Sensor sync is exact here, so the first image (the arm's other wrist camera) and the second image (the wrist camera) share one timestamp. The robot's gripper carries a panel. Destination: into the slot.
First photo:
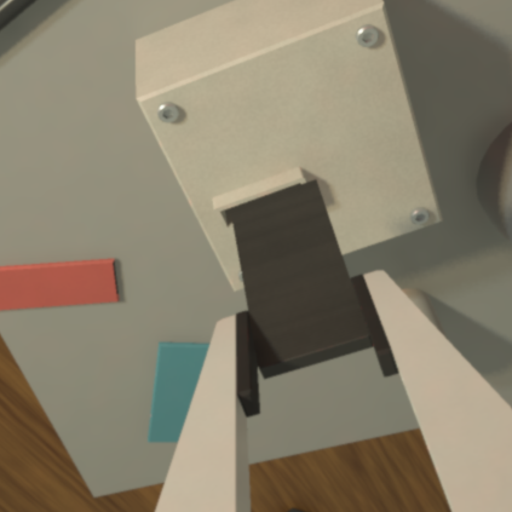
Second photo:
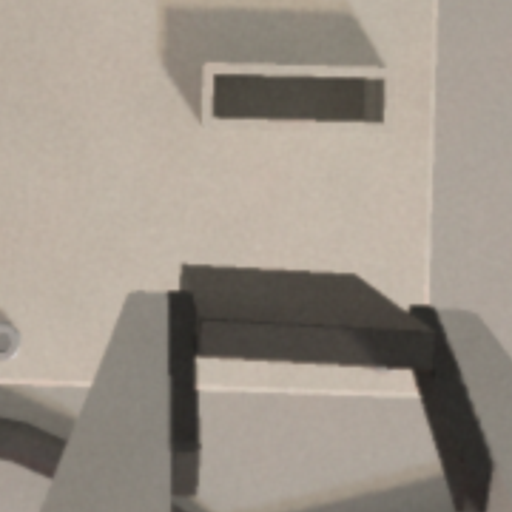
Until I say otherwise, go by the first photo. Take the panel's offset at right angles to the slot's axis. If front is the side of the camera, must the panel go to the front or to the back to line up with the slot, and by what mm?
To the back, 19.9 mm.

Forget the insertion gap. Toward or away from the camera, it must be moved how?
Away from the camera

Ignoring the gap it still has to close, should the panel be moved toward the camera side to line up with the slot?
No
